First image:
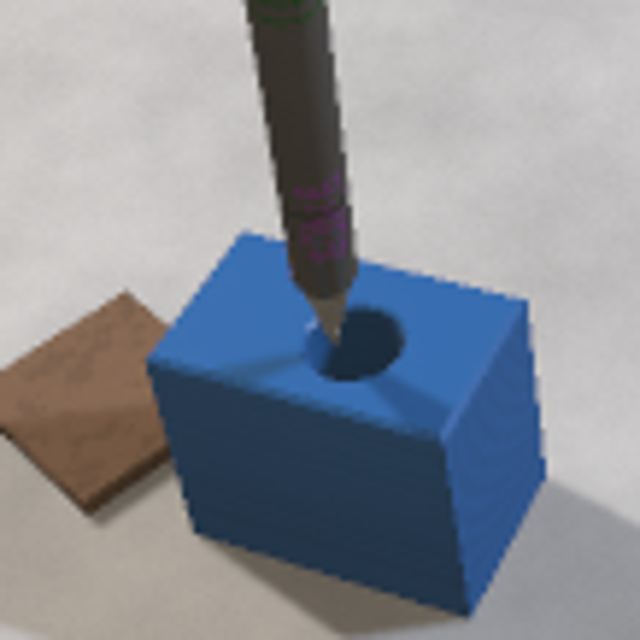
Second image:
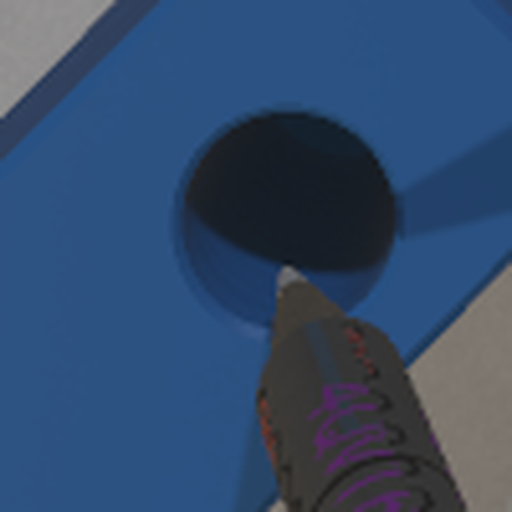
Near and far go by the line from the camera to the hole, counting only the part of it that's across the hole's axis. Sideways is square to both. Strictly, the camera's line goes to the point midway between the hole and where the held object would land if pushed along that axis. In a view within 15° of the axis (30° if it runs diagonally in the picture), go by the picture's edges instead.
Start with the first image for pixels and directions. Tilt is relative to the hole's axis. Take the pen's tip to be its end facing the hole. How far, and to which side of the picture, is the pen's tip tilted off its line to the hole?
2° to the left
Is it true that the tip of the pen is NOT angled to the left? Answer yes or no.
no
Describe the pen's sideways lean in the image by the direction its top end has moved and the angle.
Right, 2°
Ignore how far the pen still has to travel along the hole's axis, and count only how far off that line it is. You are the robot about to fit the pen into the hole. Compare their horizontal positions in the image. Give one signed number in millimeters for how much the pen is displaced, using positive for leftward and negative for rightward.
+3.0 mm
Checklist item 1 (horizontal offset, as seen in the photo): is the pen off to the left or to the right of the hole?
Left
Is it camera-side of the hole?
Yes.
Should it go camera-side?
No.
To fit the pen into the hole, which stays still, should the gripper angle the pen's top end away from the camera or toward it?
Angle the top end 15 degrees away from the camera.
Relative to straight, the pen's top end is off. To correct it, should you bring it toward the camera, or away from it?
away
